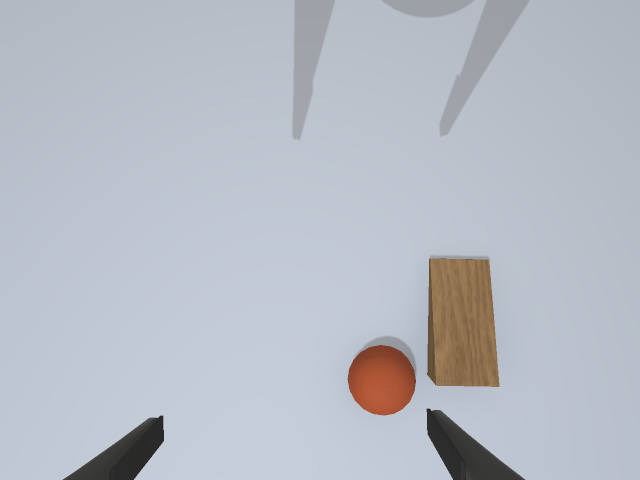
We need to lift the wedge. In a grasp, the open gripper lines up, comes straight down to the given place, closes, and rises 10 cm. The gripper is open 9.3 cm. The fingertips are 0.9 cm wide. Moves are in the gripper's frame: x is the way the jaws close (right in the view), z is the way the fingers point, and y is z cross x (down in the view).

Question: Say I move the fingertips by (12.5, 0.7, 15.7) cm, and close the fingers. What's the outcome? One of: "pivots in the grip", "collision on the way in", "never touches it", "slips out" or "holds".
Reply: holds

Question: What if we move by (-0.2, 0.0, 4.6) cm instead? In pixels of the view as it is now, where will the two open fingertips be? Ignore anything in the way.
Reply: (197, 382) and (395, 377)

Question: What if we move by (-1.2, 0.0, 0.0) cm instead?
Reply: (130, 428) and (393, 421)

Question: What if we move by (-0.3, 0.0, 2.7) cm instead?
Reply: (182, 398) and (403, 392)

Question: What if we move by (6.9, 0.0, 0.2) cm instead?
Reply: (359, 420) and (619, 414)

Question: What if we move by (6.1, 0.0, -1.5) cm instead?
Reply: (338, 445) and (632, 437)

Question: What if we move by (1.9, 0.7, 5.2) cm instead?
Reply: (245, 392) and (437, 387)

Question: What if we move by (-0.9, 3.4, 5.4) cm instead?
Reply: (188, 447) and (380, 442)
